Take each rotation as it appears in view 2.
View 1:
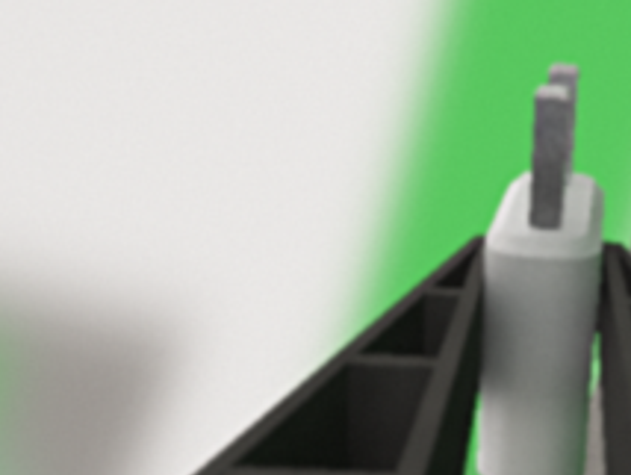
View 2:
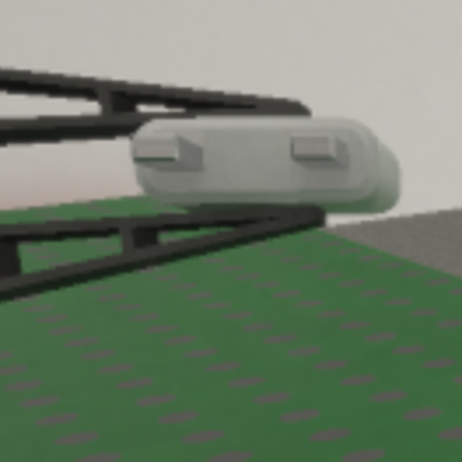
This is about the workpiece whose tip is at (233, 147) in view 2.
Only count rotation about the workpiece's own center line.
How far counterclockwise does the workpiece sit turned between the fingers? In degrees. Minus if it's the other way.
-3
